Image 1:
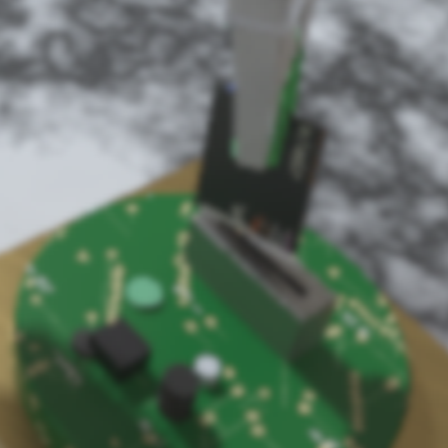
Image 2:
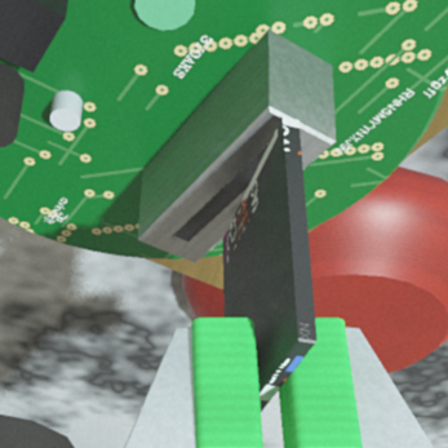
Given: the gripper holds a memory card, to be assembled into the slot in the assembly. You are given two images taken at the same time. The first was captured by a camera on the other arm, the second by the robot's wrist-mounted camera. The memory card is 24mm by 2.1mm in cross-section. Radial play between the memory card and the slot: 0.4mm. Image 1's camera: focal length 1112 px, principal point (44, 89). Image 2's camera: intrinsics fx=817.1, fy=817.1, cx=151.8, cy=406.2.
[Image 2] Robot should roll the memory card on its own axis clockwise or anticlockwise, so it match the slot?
clockwise

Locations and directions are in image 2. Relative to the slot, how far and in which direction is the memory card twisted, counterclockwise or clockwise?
It's twisted 17.5° counterclockwise.

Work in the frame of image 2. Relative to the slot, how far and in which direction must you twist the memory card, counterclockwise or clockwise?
Twist it 17.5° clockwise.

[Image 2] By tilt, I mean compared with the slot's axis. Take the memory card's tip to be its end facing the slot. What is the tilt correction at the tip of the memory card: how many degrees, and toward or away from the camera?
2.2° toward the camera

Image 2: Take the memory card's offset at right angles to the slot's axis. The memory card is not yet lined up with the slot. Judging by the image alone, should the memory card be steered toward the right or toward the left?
Toward the left

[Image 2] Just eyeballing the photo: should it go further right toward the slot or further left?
It should go further left.

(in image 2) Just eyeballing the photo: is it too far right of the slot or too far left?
It's too far right.

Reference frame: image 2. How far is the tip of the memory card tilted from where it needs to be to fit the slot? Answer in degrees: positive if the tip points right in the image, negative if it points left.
-2.1°

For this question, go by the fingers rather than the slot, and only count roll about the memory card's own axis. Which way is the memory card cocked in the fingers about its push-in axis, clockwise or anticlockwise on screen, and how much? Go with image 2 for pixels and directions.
clockwise, 13.2°

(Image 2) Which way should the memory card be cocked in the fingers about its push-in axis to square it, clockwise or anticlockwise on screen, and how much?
anticlockwise, 13.2°

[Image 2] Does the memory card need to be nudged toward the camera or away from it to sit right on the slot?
Away from it

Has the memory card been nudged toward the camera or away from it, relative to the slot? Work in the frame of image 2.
Toward it

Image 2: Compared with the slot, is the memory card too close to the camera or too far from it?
Too close
